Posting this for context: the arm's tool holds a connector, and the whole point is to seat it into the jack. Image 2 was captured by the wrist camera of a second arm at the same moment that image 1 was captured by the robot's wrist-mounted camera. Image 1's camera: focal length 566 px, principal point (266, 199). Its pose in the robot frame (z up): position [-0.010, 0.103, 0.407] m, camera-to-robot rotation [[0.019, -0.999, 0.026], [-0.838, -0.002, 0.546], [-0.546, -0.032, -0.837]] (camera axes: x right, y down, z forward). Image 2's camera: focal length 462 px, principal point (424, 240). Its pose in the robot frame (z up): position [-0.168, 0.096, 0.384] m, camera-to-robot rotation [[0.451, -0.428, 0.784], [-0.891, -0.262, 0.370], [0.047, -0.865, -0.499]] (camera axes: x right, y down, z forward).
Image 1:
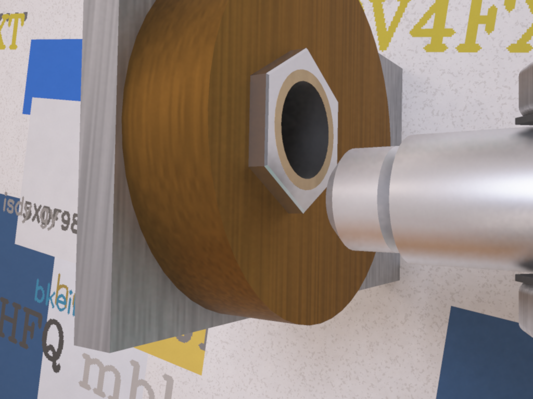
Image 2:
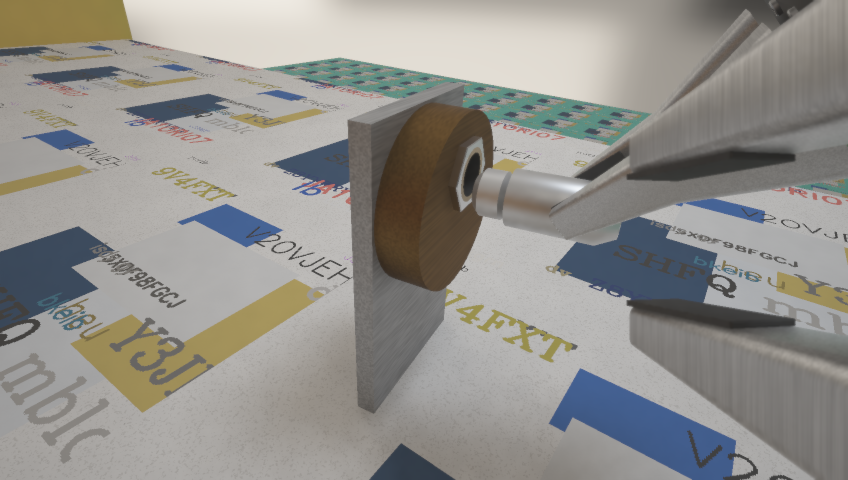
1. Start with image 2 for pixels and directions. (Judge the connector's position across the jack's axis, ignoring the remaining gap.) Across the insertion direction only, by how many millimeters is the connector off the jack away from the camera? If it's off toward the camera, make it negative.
-12 mm

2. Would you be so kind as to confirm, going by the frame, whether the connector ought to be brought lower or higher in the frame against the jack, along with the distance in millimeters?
Higher, 6 mm

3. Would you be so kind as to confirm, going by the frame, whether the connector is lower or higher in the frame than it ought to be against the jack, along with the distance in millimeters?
Lower, 6 mm
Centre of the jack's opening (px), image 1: (306, 130)
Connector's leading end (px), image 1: (343, 199)
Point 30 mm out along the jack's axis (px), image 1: (463, 118)
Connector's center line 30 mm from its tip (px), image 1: (513, 199)
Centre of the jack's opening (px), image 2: (471, 174)
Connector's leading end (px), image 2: (477, 190)
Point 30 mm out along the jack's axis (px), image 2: (541, 190)
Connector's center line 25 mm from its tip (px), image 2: (540, 202)
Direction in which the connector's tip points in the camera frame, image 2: [-0.89, -0.23, 0.39]
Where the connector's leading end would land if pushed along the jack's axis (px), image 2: (459, 186)
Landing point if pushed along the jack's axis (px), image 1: (306, 199)
